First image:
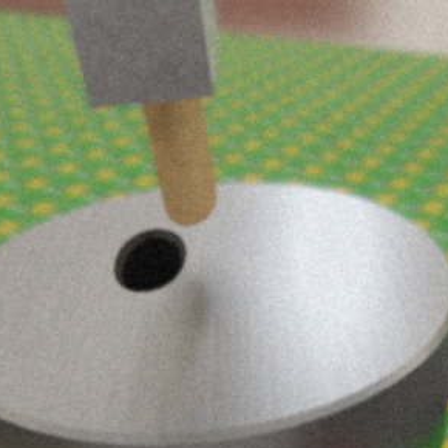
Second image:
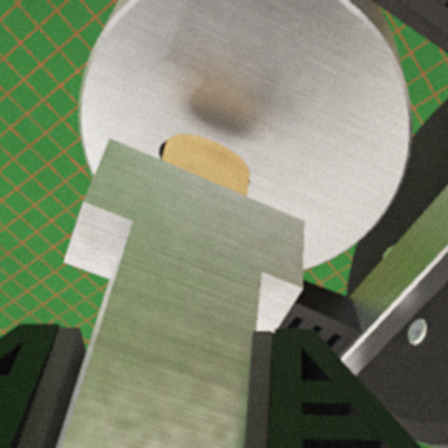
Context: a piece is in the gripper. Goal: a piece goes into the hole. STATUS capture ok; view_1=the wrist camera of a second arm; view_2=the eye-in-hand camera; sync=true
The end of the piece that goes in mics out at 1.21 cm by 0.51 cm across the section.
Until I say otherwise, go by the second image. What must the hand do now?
Tilt the piece's rear end 2.6° to the near side, pivoting on its tip. Move the piece 4.7 mm to the far side. Then guide it straight in.

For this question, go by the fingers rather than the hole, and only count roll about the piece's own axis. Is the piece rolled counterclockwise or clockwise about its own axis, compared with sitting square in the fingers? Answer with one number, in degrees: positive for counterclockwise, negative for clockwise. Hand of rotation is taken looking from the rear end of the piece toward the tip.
-24.7

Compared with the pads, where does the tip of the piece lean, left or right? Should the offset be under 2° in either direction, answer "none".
none
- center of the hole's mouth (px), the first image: (150, 258)
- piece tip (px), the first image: (191, 201)
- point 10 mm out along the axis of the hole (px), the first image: (132, 159)
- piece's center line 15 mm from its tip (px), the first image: (159, 33)
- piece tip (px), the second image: (209, 156)
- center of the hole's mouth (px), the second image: (205, 166)
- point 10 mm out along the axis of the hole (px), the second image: (198, 202)
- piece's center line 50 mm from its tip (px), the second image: (149, 442)
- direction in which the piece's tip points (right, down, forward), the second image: [0.02, -0.73, 0.69]
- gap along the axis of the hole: 5.4 mm
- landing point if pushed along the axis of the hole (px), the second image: (212, 138)
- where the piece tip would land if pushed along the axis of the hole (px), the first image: (198, 252)
